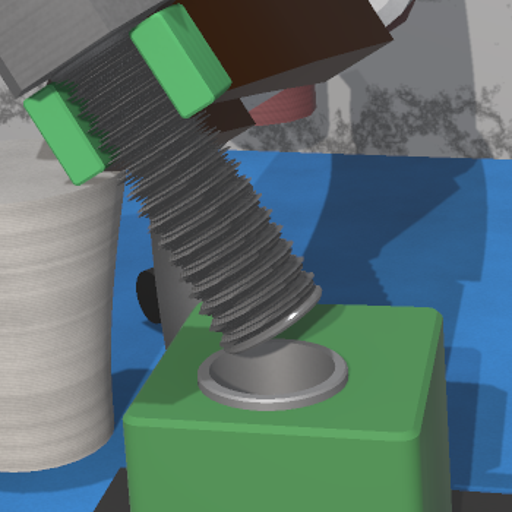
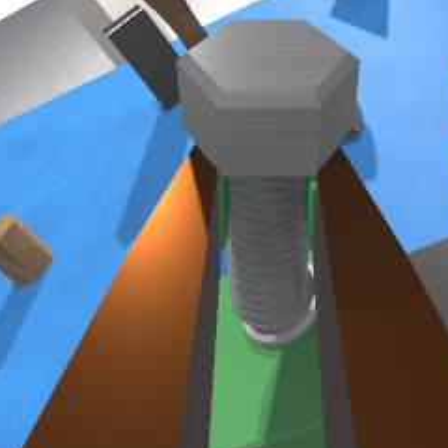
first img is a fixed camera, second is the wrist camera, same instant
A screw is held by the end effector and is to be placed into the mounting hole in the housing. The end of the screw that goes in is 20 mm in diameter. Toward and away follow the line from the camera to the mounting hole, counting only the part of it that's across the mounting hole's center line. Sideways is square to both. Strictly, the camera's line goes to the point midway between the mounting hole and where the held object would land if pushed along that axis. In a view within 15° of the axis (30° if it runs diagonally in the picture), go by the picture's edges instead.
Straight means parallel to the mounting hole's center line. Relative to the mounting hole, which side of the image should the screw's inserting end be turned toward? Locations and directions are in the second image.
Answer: Right
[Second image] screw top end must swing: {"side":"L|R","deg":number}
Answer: {"side":"L","deg":24.4}
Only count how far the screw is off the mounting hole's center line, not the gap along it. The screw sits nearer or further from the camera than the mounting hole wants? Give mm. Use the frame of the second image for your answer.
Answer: Nearer, 3 mm.
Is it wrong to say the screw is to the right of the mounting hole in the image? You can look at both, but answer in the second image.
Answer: Yes
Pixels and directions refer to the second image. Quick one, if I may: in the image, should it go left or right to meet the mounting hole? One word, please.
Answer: right
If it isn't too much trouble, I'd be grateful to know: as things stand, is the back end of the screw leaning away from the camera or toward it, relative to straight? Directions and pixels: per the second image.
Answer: Toward
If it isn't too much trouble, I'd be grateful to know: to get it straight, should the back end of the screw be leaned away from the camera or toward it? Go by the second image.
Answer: Away
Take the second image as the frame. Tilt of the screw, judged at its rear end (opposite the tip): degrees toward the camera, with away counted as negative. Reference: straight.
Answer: 18.7°
